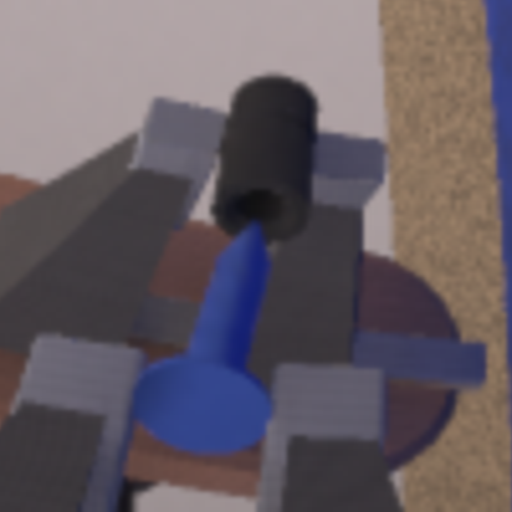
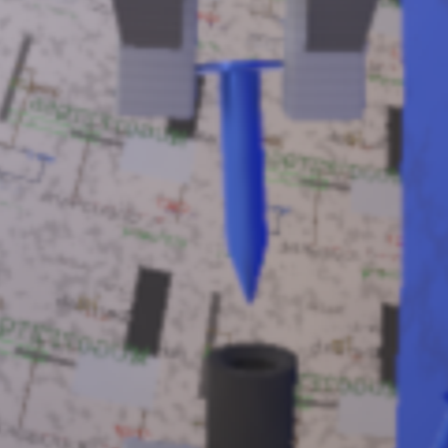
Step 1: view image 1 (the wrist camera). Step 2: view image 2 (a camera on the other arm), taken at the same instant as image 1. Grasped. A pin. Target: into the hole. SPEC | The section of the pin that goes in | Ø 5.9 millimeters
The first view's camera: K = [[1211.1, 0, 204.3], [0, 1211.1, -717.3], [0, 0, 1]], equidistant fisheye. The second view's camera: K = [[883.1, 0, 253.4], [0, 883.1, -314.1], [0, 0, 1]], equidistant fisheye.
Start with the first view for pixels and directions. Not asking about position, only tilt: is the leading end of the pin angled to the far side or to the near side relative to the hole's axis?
Far side
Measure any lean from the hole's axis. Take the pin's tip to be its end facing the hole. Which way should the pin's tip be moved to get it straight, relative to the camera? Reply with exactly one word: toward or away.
toward
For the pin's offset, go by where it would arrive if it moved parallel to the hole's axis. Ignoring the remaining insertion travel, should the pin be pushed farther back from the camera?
Yes.
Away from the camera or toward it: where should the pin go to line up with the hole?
Away from it
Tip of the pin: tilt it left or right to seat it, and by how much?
Left by 4°
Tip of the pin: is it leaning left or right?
Right.
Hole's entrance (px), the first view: (259, 212)
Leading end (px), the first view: (255, 224)
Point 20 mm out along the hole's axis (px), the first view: (242, 326)
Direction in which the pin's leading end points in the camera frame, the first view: [0.18, 0.17, 0.97]
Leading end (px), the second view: (250, 304)
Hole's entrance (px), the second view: (252, 358)
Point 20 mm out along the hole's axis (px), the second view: (257, 223)
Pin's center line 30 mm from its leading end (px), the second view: (240, 96)
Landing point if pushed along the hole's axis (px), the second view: (248, 345)
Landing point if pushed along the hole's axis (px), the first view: (260, 188)
